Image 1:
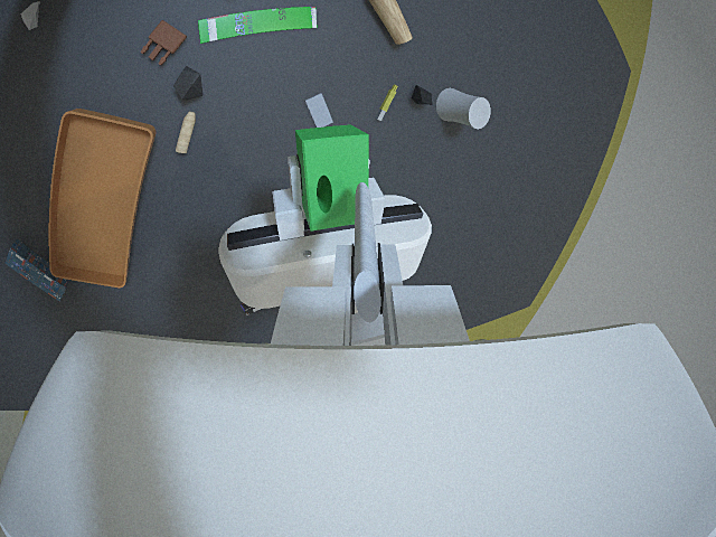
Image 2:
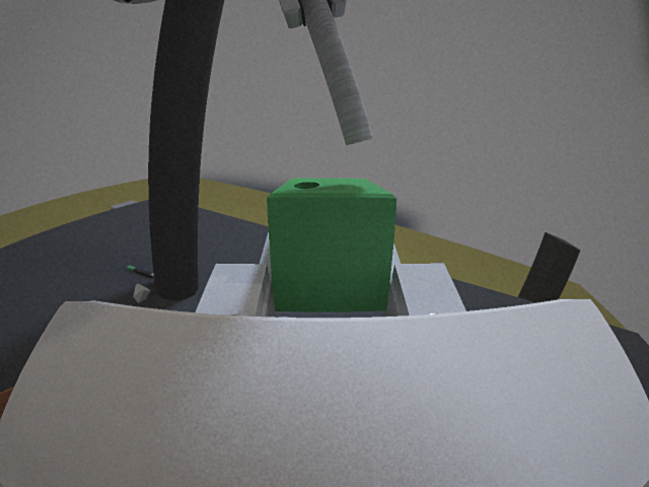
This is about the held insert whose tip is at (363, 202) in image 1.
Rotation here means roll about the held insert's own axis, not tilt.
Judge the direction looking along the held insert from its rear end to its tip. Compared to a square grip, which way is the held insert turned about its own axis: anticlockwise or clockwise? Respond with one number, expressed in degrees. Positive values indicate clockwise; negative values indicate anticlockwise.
-5
